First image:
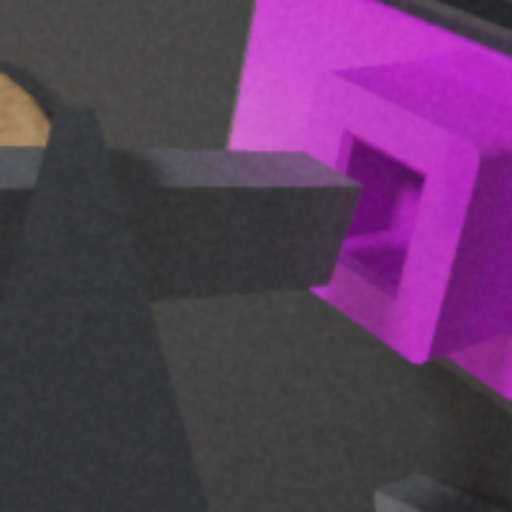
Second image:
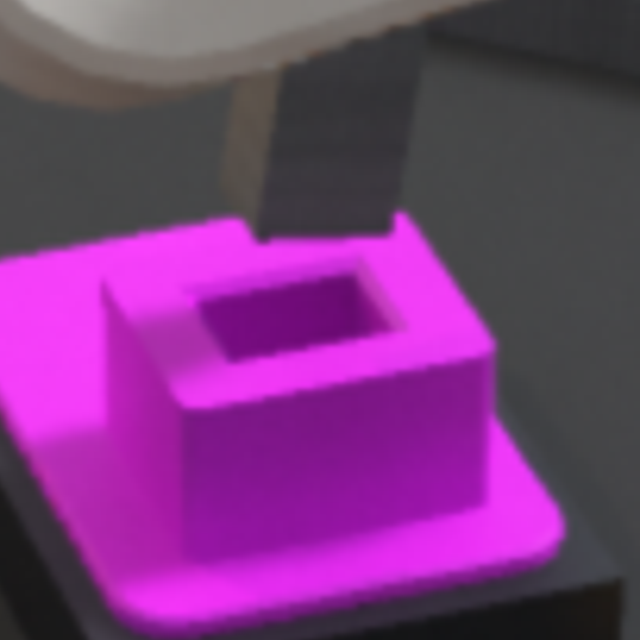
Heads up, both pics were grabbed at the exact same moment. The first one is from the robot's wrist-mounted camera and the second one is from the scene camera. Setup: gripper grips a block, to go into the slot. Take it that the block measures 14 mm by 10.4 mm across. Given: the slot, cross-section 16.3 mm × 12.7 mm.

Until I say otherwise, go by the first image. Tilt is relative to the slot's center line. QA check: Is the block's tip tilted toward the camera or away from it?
The tip is tilted 5.5° away from the camera.
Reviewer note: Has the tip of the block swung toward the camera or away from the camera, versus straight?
The tip has swung 5.5° away from the camera.
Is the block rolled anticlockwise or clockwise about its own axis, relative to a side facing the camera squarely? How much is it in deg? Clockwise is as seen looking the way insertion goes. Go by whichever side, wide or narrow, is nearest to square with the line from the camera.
28.0° clockwise
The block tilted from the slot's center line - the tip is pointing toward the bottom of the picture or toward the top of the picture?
down
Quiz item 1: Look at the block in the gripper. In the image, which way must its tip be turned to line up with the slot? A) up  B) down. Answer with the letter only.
A
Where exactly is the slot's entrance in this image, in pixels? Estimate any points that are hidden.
(369, 212)
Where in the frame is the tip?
(318, 218)
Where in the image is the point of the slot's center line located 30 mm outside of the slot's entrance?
(197, 252)
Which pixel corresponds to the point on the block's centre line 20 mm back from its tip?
(205, 221)
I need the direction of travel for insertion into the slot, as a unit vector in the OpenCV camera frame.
[0.83, -0.07, 0.55]
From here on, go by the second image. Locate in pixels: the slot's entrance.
(295, 308)
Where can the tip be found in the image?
(304, 216)
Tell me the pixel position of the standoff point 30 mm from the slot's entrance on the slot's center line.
(294, 26)
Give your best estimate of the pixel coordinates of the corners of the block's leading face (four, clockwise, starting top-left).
(224, 194), (352, 189), (385, 238), (256, 243)
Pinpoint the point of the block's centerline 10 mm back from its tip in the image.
(320, 121)
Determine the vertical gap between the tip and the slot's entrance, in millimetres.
9.8
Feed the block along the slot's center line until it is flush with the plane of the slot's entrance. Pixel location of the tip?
(305, 306)
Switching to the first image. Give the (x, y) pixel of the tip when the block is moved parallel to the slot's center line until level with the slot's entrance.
(371, 206)
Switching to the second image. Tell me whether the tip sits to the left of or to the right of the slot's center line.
right
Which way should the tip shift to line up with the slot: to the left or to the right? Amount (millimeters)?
0.9 mm left
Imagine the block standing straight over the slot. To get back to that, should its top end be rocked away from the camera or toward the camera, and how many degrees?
Toward the camera, 2.6 degrees.
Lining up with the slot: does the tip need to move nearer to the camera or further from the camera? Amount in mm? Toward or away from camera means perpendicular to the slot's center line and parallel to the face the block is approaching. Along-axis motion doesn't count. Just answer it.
0.3 mm nearer
